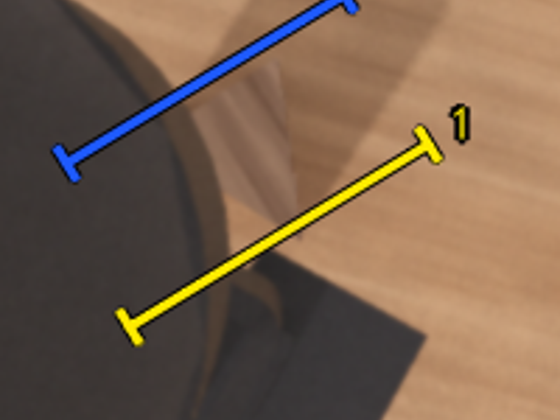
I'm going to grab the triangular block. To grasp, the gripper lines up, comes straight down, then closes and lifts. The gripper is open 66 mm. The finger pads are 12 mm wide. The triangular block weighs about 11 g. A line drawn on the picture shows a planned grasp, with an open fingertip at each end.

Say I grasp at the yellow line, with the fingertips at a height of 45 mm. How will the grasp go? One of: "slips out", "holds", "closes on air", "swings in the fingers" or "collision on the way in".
closes on air
